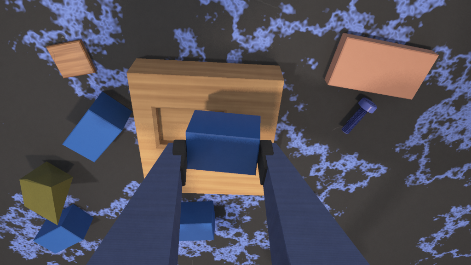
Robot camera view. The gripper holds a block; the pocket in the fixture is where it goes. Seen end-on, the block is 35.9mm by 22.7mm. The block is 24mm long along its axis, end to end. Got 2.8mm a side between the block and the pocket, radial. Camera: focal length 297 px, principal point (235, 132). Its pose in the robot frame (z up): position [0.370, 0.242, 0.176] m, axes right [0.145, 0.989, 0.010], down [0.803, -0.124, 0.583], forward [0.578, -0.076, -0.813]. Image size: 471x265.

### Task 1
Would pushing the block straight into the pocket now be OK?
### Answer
Not yet. Tilt the block's tail end 6 degrees right and 3 degrees away from the camera, pivoting on its leading end. Shift the block 22 mm left and 15 mm away from the camera. Then push it straight in.

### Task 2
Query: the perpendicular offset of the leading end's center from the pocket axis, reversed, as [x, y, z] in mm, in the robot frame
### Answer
[8.3, -25.0, 0.0]

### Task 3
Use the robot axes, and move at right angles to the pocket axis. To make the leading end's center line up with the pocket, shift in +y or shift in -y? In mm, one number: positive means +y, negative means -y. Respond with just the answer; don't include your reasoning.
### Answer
-25

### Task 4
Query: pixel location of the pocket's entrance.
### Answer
(190, 130)

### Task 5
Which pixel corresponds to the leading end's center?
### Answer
(226, 130)

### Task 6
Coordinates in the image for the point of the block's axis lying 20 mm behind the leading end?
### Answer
(222, 150)

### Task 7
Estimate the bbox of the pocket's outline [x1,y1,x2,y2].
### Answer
[154, 109, 223, 148]

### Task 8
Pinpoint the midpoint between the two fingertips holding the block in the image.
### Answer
(222, 148)

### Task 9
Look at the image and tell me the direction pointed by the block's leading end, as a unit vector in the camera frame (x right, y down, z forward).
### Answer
[0.08, -0.53, 0.85]

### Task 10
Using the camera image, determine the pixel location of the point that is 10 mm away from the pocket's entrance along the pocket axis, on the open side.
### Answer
(188, 139)

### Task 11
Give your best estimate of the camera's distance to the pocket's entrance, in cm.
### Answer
19.0 cm

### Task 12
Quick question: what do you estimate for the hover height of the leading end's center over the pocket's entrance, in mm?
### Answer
17 mm

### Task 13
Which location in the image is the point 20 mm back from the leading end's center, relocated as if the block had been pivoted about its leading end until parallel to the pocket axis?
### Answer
(226, 152)

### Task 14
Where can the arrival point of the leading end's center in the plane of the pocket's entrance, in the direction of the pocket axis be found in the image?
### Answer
(227, 113)
